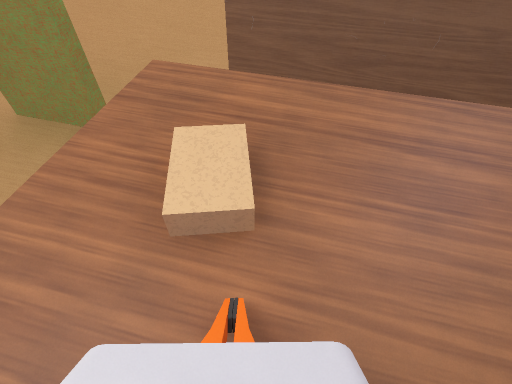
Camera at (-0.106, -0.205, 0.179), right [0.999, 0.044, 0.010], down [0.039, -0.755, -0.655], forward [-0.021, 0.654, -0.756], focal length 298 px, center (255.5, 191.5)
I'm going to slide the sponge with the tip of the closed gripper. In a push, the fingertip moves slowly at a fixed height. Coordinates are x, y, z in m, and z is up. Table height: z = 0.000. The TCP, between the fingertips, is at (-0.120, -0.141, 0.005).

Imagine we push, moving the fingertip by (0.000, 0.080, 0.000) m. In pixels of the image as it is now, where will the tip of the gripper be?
(244, 198)

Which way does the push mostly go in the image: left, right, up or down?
up

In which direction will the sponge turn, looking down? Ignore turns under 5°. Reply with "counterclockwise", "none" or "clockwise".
counterclockwise
